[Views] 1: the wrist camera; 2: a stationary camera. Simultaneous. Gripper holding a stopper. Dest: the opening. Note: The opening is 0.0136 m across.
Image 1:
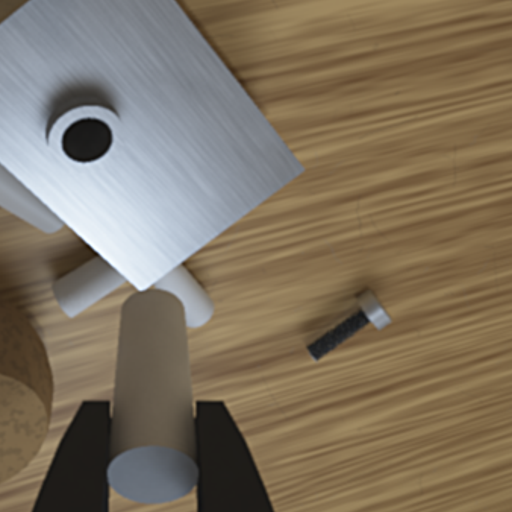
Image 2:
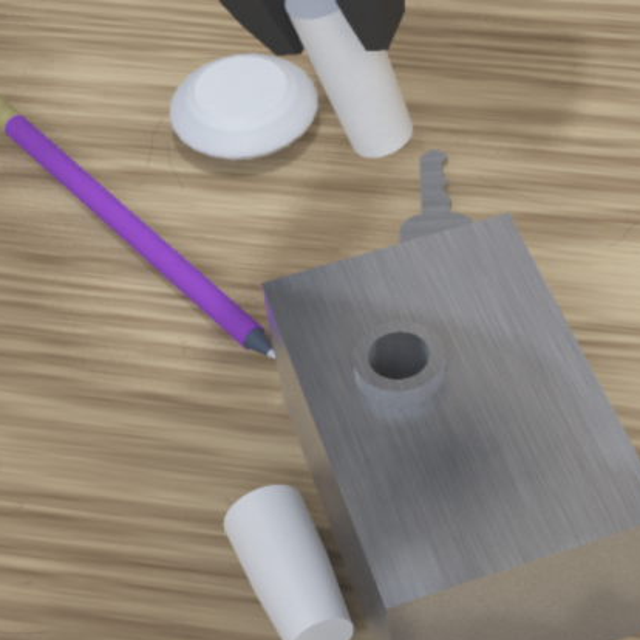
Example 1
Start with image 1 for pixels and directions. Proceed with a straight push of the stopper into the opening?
Not yet. Tilt the stopper's rear end 14 deg right, pivoting on its tip. Move the stopper 1.2 mm left. Then push it straight in.
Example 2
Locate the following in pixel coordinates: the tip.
x=152, y=312
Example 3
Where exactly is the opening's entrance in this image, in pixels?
x=87, y=140
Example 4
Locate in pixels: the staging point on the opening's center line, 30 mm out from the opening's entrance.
x=110, y=208
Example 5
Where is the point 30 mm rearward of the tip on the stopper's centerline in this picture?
x=152, y=455
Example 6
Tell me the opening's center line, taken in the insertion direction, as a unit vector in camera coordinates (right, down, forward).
[-0.24, -0.46, 0.85]
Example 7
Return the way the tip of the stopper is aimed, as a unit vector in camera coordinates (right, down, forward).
[0.00, -0.51, 0.86]
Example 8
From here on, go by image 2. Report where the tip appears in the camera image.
x=382, y=135
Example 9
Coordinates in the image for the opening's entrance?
x=398, y=355
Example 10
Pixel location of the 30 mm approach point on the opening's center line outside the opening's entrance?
x=389, y=261
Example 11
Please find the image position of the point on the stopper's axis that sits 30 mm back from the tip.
x=329, y=9
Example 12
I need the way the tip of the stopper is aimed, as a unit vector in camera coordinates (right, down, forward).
[0.28, 0.64, 0.72]
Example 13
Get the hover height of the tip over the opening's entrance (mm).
64.6 mm
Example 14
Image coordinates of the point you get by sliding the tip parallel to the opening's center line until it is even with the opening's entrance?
x=404, y=355
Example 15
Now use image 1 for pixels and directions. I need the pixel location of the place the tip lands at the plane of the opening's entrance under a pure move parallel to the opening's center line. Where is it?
x=91, y=138
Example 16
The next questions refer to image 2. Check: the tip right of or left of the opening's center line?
Right
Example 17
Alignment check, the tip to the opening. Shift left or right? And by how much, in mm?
Left, 1.2 mm
